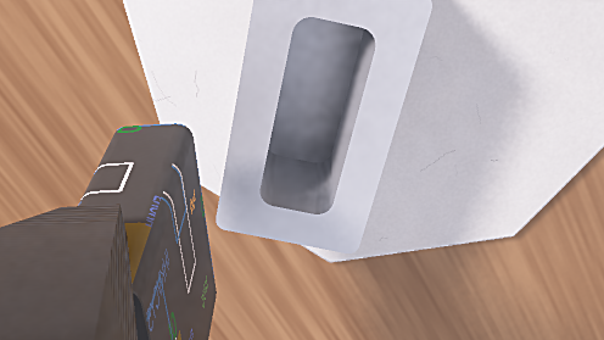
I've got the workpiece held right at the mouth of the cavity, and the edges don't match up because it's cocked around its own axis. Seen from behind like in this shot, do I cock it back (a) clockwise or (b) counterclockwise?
a
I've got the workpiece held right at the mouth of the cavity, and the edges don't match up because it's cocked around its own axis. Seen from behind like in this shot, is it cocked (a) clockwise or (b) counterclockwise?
b
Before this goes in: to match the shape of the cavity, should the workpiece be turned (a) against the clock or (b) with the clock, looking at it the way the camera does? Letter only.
b
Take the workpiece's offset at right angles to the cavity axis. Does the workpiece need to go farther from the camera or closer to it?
Closer to the camera, by 14 mm.
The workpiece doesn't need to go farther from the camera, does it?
No, it doesn't.
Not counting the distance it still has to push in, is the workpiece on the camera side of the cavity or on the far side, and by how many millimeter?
On the far side, 14 mm.
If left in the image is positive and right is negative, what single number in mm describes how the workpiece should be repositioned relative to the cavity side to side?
-21 mm
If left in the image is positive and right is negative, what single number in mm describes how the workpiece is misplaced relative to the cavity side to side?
+21 mm
